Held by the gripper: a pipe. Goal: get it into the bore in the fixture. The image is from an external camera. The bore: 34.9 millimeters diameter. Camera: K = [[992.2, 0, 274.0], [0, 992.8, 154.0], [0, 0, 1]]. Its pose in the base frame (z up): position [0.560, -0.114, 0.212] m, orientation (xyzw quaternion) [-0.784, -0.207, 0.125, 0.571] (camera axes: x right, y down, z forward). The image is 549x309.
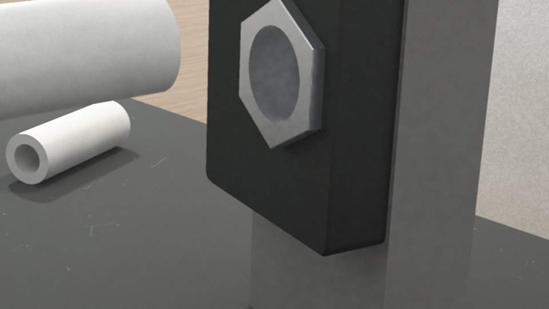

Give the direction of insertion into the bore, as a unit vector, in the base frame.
[0.51, 0.86, 0.00]

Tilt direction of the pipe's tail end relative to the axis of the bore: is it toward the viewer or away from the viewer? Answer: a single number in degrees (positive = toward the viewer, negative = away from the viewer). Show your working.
Tip at (152, 41)
30 mm back along its center line: (62, 53)
If it were straight, that would be at (57, 49)
The difference has a component of 3.7 px toward the viewer
At about 1.15 px/mm, that's 3.7 / 1.15 = 3.2 mm
Its tail end leans asin(3.2 / 30) = 6° that way, so its tip points away from the viewer
Answer: +6

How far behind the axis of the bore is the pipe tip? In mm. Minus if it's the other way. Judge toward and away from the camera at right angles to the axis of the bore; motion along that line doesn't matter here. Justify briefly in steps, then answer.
Tip at (152, 41), bore at (273, 74)
Gap along the axis ≈ 56.6 mm
Pushed straight in, it lands at (308, 28)
Its miss has a component of 39.3 px toward the viewer
Scale that way ≈ 1.53 px/mm
Offset = 39.3 / 1.53 = 25.7 mm
Answer: -25.7

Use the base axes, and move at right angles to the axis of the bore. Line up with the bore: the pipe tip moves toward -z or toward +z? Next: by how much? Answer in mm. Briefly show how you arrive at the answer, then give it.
Move toward the bottom of the picture ≈ 14.5 mm, along [0.22, -0.13, -0.97]
Move away from the viewer ≈ 25.6 mm, along [-0.83, 0.49, -0.25]
z: 14.5 × -0.97 + 25.6 × -0.25 = -20.5 mm
Answer: 20.5 mm -z

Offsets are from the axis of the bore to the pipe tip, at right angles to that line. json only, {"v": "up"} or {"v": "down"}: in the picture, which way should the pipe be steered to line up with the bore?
{"v": "down"}

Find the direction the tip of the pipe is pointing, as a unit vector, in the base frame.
[0.41, 0.91, 0.02]

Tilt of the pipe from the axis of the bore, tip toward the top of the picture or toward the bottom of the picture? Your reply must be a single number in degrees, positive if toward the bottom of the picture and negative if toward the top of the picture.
-3

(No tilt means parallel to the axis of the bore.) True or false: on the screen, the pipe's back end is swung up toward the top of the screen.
False
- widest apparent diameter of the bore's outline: 98 px
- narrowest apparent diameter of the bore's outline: 50 px
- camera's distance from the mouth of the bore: 35.5 cm
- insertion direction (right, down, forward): [0.85, -0.13, 0.50]
